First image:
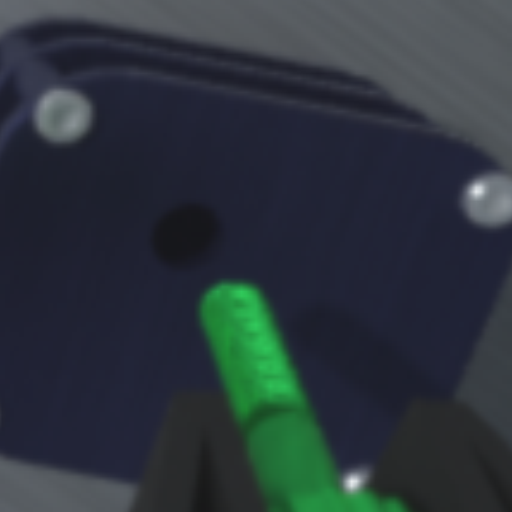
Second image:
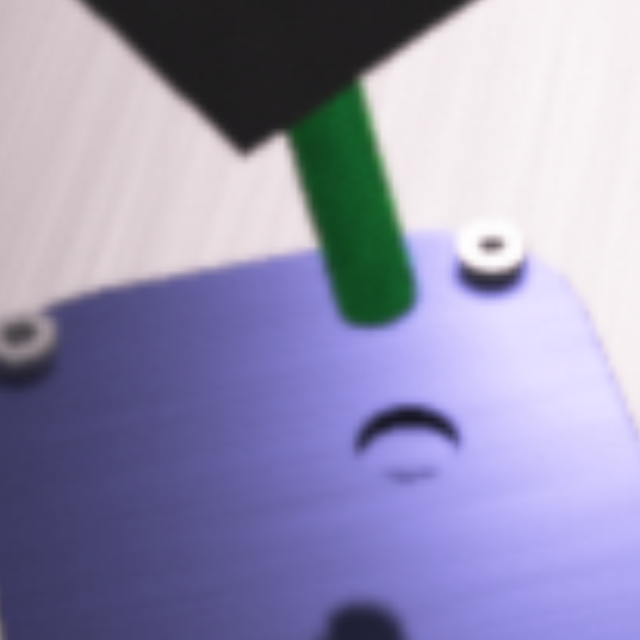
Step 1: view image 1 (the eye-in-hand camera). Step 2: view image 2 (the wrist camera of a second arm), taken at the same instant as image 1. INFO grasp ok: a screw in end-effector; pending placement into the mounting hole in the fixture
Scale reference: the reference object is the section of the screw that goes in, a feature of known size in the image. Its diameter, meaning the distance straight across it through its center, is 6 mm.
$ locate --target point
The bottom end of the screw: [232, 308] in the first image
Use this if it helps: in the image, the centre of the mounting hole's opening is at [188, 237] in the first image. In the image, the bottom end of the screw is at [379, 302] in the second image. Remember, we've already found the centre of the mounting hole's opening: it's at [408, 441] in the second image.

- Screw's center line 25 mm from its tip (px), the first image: [295, 471]
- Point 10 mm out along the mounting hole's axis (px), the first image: [218, 274]
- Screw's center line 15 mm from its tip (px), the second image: [329, 129]
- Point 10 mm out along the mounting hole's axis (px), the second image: [403, 339]
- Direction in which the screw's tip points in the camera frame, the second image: [0.20, 0.70, 0.68]
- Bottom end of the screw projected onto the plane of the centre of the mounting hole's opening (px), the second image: [387, 452]
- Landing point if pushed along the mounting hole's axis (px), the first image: [188, 252]
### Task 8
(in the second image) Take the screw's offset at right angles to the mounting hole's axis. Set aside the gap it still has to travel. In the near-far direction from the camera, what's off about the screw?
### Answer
It's too near the camera.
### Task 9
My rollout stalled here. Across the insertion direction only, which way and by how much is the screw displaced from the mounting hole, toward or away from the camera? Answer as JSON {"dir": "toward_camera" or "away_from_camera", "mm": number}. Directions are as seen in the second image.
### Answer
{"dir": "toward_camera", "mm": 0.9}
